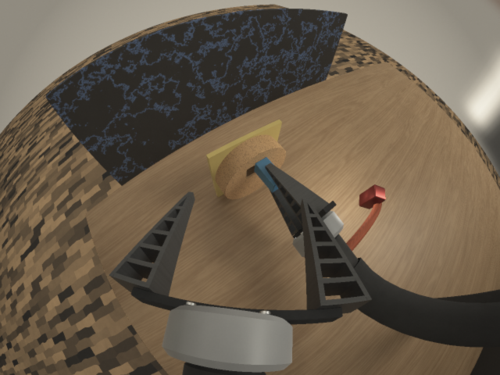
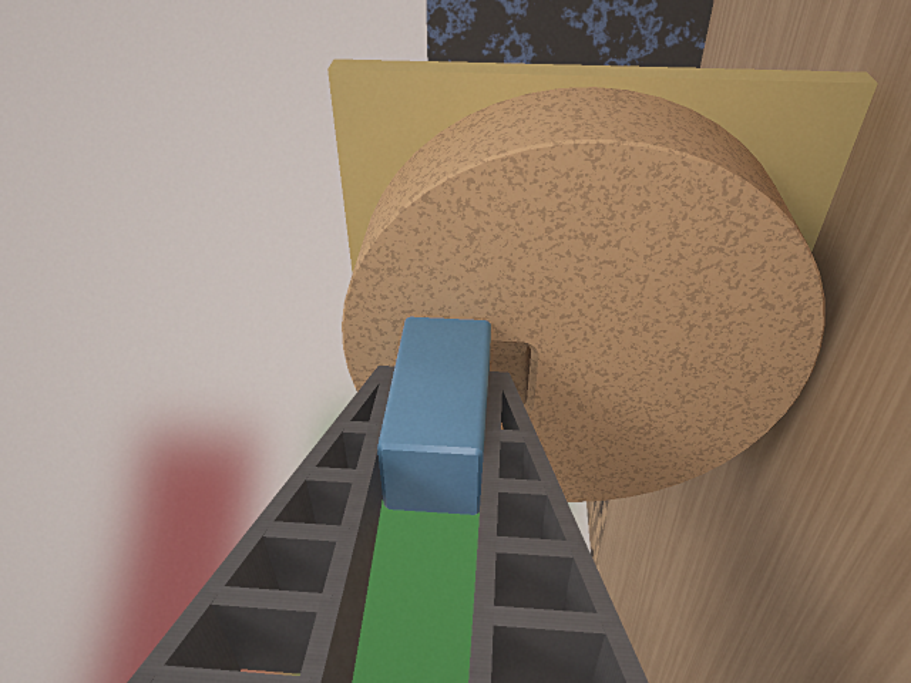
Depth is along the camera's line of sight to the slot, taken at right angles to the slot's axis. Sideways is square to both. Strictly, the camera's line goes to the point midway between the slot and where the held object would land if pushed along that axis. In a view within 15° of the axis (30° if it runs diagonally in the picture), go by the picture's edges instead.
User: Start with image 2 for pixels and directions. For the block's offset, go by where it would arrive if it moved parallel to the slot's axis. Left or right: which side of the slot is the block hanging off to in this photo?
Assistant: left

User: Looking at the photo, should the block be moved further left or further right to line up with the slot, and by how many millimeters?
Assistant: Further right, 9.7 mm

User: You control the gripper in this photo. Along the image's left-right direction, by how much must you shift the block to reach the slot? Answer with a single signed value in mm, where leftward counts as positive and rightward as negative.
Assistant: -9.7 mm

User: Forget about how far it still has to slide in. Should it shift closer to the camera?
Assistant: No

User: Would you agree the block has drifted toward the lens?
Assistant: Yes

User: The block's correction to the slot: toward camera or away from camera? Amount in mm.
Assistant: Away from camera, 9.3 mm.
